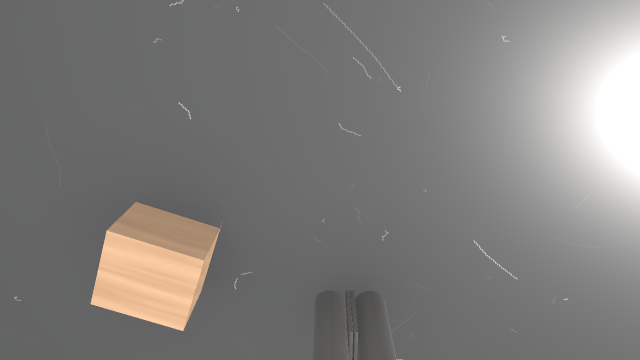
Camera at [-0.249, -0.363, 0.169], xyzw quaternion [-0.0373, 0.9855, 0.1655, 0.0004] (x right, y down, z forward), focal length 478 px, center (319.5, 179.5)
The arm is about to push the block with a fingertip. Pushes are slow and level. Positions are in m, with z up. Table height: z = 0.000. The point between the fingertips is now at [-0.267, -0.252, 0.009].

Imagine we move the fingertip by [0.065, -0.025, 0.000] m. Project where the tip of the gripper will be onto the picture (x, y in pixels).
[181, 248]

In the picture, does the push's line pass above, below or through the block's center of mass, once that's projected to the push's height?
Above it

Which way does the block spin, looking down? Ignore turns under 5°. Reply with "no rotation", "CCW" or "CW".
CCW
